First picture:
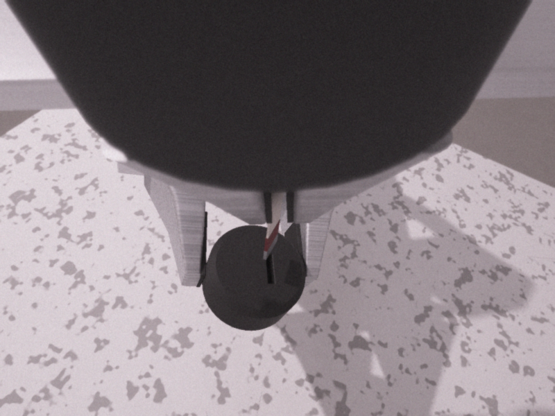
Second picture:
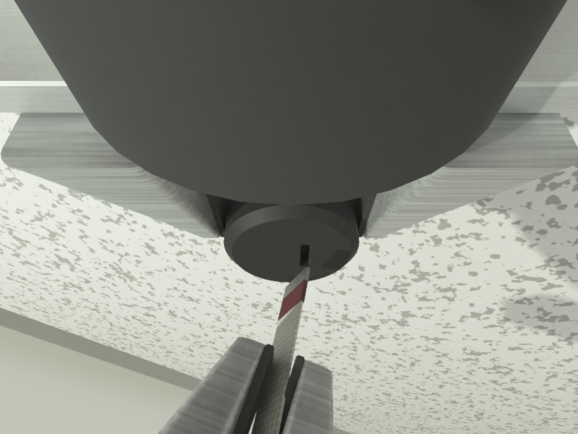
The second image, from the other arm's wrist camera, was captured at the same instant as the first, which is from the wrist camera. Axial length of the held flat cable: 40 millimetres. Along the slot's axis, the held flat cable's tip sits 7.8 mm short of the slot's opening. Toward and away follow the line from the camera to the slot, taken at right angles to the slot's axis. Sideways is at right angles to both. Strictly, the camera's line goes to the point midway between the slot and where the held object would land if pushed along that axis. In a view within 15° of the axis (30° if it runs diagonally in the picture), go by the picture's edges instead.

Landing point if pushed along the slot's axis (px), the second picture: [297, 250]

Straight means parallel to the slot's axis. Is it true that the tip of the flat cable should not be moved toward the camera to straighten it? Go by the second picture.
No

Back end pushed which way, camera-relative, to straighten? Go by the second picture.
Away from the camera.
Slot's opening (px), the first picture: [270, 268]

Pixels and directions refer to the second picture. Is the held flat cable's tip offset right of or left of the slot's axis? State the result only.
Left

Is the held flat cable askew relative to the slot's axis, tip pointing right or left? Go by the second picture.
Right

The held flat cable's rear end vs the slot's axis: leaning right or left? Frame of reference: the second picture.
Left
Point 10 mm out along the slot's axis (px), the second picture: [306, 292]
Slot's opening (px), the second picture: [305, 256]

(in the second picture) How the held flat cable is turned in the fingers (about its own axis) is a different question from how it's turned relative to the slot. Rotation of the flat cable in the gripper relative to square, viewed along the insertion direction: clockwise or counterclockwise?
Clockwise

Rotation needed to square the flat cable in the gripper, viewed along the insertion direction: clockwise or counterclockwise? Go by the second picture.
Counterclockwise

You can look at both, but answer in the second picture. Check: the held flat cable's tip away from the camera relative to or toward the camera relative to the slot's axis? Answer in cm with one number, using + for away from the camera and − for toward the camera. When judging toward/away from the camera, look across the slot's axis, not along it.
-0.3

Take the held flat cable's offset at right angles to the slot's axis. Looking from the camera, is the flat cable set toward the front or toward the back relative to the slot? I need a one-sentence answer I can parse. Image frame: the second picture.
It is set toward the front.
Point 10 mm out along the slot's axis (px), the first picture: [279, 255]
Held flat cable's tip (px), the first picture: [270, 249]

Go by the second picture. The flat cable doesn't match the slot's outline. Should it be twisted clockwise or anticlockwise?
anticlockwise

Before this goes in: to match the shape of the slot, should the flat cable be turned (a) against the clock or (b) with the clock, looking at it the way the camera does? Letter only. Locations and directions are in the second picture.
a
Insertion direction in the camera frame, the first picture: [-0.31, 0.56, 0.77]
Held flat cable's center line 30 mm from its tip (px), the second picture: [270, 402]
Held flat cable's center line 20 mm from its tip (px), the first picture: [276, 204]
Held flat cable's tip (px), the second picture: [297, 277]
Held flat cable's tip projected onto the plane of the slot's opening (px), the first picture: [263, 259]
